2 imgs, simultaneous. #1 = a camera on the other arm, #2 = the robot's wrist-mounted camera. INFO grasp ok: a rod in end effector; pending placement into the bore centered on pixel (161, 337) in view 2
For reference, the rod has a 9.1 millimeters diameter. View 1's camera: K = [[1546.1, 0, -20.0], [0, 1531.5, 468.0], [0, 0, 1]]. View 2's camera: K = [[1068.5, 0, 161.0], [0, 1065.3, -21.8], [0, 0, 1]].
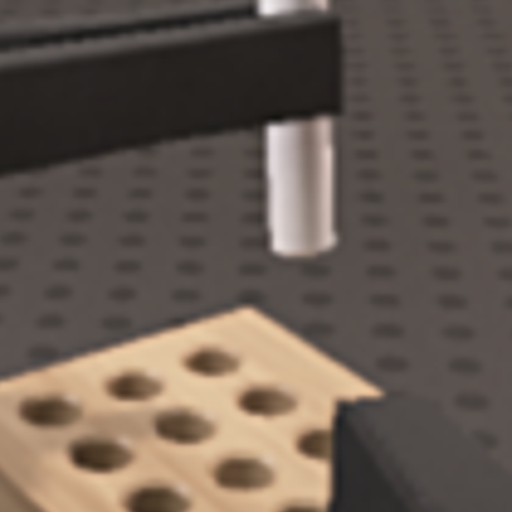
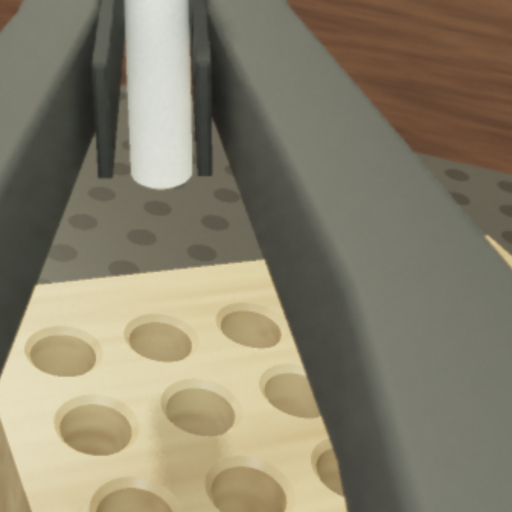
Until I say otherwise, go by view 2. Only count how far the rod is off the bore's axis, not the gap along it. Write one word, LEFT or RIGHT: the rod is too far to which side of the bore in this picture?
LEFT
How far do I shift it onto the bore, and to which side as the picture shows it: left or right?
4 mm to the right
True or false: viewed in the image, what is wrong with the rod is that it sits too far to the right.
False
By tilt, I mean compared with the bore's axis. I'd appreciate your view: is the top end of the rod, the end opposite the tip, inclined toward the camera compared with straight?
Yes
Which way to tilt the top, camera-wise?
Away from the camera.
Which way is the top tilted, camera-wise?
Toward the camera.
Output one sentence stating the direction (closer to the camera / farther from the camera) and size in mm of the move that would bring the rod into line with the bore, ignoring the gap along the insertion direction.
Move it 5 mm closer to the camera.
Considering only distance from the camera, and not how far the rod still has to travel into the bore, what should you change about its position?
Move it closer to the camera
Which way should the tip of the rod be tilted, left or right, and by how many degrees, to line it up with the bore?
Left, 9 degrees
